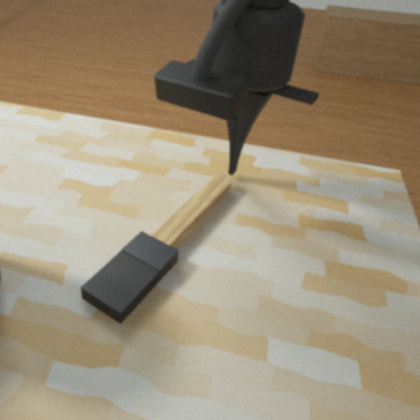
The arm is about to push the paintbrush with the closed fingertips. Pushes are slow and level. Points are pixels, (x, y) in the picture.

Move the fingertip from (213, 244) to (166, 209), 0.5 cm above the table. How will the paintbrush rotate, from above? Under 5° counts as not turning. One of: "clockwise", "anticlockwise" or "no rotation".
anticlockwise
